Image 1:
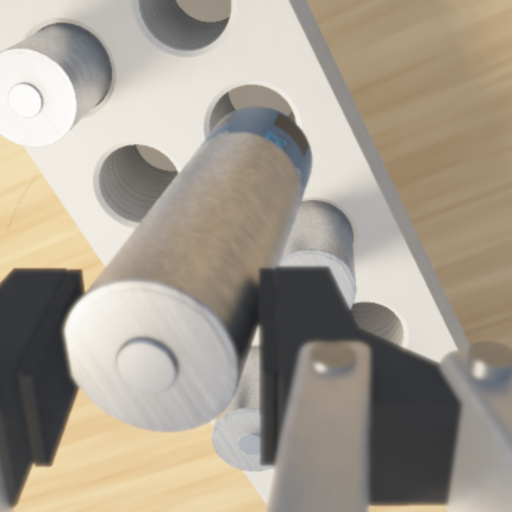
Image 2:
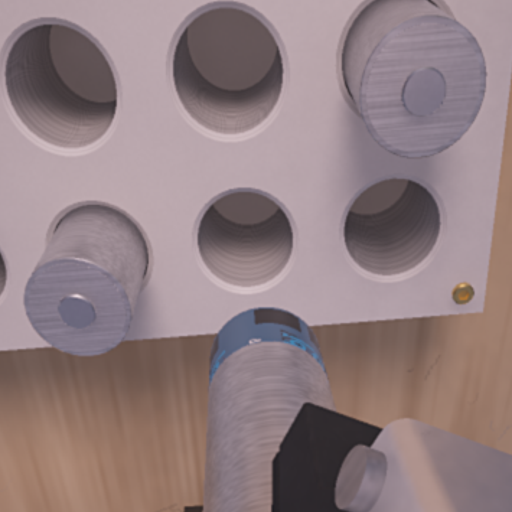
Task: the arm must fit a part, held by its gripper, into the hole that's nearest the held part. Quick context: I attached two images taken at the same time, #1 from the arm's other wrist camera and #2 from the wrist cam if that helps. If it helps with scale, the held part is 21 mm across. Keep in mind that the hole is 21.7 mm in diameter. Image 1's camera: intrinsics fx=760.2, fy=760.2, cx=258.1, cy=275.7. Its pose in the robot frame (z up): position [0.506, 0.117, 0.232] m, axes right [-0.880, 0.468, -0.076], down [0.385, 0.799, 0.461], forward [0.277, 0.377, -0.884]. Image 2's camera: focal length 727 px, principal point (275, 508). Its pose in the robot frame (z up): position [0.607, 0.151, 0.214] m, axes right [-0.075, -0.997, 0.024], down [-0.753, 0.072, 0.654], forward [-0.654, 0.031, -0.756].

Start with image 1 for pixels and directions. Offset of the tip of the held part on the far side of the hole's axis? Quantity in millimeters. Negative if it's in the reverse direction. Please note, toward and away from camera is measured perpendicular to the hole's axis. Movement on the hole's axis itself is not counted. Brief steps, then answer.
Image 1: tip at (259, 159), hole at (252, 129)
Image 2: tip at (265, 360), hole at (245, 243)
Let g be the gap along the axis, d the offset away from image 1's camera, and s the offset to the right in image 1
s ≈ 3.0 mm
In image 1 it looks 5.0 mm out along the axis: 0.3 g + 0.95 d - 0.03 s = 5.0
In image 2 it looks 20.7 mm out along the axis: 0.36 g - 0.54 d + 0.76 s = 20.7
Solving: g = 40.2 mm, d = -7.3 mm
So: -7.3
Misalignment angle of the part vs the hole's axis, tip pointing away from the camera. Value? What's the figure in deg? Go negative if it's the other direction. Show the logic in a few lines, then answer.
If it were straight, the part would be seen about 19° from end-on
It's seen about 22° from end-on
Its back end leans 22 - 19 = 3° further from the camera, so its tip points nearer to the camera
So: -3
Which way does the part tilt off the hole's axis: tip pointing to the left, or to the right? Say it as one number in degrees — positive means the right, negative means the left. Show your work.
Tip at (259, 159)
50 mm back along its center line: (193, 280)
If it were straight, that would be at (231, 278)
The difference has a component of 36.3 px to the left
At about 7.33 px/mm, that's 36.3 / 7.33 = 5.0 mm
Its back end leans asin(5.0 / 50) = 6° that way, so its tip points to the right
So: 6
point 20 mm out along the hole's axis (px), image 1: (244, 156)
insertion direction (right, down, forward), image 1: [0.08, -0.46, 0.88]
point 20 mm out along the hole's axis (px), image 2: (244, 280)
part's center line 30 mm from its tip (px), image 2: (273, 438)
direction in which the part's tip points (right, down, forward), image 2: [-0.06, -0.57, 0.82]
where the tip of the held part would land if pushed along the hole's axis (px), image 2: (263, 272)
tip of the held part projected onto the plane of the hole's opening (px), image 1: (271, 104)
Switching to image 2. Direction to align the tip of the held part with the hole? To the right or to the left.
left
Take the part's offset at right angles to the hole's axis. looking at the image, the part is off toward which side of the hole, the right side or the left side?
the right side
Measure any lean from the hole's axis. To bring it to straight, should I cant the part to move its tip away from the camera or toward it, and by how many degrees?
Tip toward the camera, 6°
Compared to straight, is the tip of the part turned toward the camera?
No
